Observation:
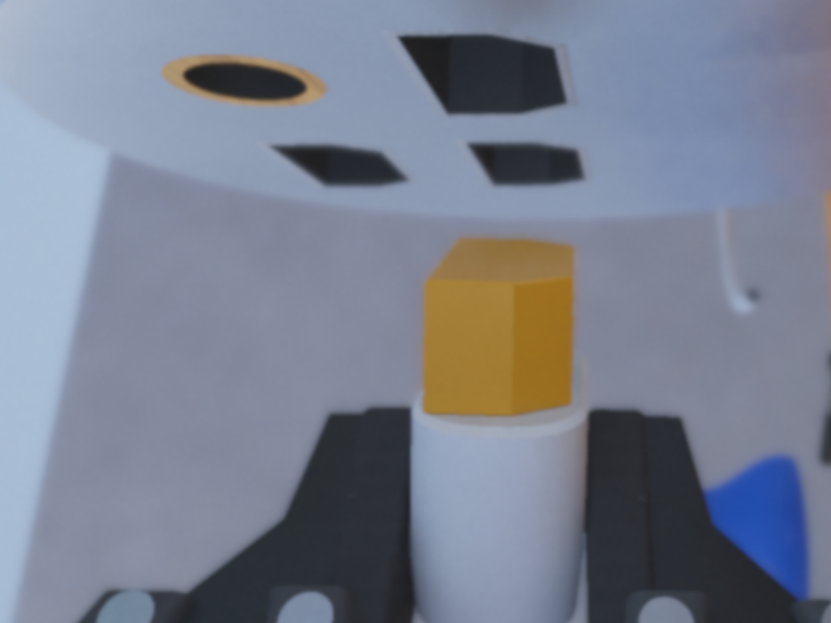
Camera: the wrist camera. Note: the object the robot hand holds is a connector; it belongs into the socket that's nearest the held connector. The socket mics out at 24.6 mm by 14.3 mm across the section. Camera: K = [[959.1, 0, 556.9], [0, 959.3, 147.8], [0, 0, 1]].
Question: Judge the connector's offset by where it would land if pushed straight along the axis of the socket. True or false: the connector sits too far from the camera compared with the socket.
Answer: True

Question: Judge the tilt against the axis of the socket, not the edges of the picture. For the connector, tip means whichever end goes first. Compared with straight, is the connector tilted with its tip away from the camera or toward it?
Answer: It's tilted with its tip toward the camera.

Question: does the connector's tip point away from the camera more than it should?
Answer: no

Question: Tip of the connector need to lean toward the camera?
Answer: No

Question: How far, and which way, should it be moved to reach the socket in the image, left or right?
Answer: 2.2 mm left
